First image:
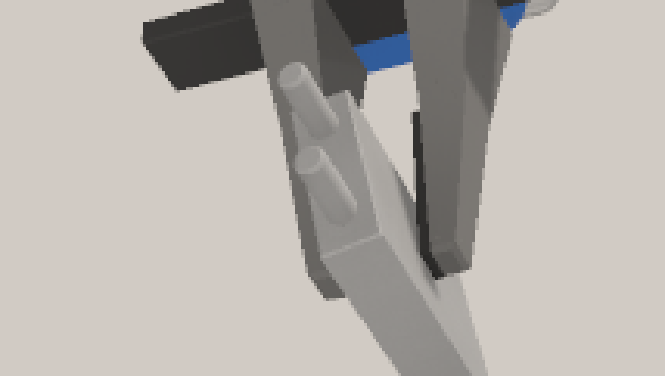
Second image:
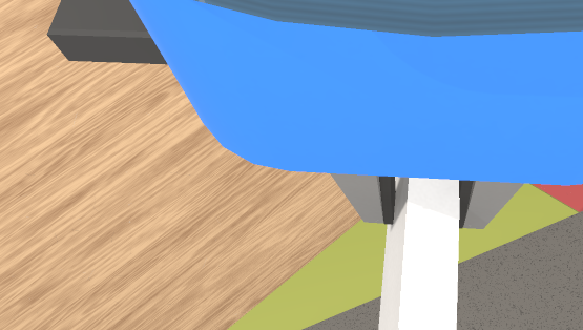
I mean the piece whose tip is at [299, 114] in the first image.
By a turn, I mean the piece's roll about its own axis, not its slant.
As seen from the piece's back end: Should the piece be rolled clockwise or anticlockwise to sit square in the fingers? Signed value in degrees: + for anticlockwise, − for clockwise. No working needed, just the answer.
10
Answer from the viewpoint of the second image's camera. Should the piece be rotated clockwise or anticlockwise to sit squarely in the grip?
Anticlockwise
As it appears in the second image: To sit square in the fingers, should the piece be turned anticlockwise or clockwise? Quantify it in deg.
Anticlockwise, 10°
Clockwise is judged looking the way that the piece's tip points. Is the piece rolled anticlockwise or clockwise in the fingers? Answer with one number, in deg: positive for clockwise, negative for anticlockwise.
10
